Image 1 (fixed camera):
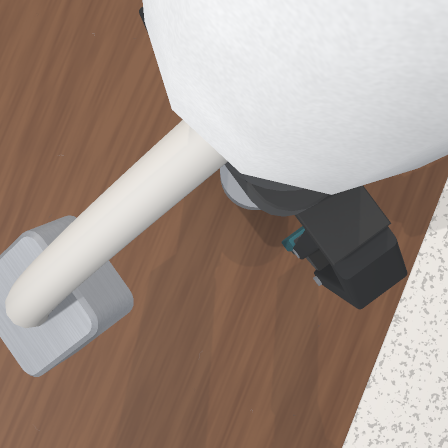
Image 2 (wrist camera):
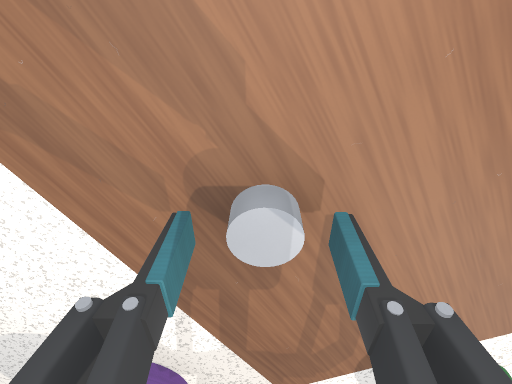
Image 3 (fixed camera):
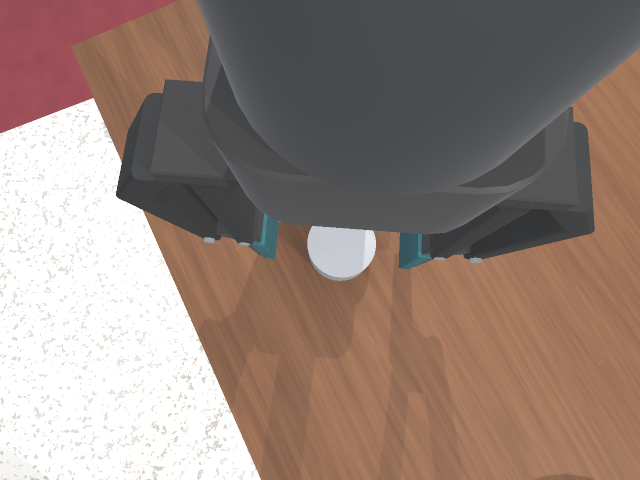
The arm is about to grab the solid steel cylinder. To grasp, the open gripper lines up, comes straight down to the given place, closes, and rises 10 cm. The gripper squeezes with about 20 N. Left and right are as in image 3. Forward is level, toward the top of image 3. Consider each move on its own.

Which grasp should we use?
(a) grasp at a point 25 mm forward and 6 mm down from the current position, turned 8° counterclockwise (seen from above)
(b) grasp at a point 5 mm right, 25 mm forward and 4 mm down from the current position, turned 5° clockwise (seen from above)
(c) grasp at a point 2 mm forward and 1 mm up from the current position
(c)
